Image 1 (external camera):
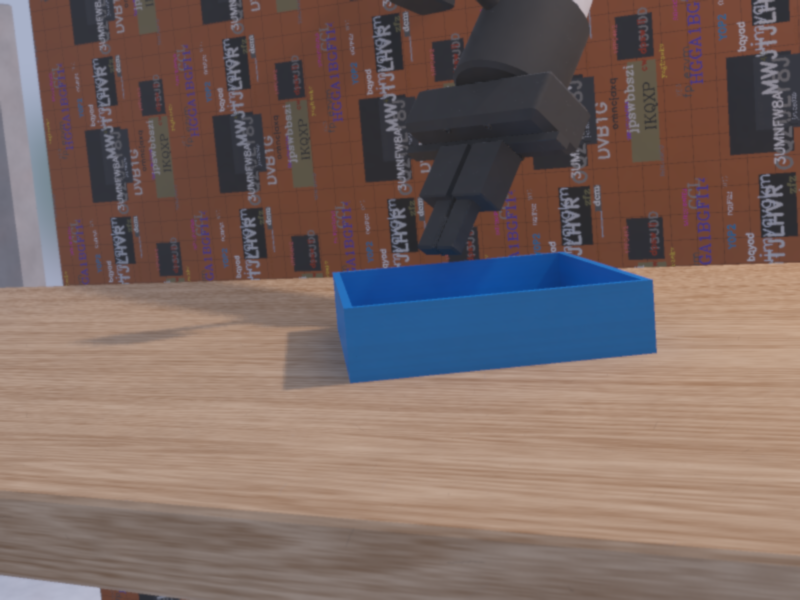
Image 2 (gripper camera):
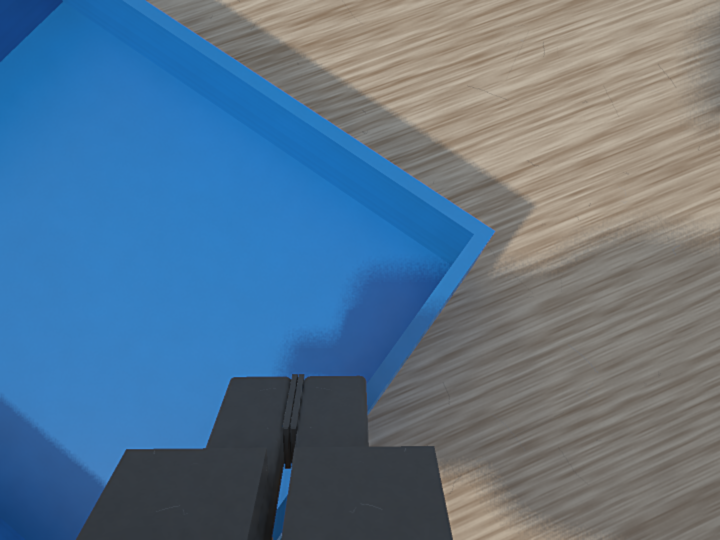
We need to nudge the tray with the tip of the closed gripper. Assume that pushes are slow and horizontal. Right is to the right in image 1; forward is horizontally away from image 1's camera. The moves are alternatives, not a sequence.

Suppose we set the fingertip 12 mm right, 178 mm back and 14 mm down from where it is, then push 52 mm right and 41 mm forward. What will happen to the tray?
It slides, and turns counterclockwise by about 20° (seen from above).

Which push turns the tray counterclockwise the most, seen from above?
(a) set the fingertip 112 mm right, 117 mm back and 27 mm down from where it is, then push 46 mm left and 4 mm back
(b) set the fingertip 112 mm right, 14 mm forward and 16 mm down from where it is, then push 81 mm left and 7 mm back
(b)

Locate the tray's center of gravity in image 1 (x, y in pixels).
(474, 320)

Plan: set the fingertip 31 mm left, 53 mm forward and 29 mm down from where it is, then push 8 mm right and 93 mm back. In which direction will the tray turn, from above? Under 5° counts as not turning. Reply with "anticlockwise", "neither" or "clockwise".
anticlockwise
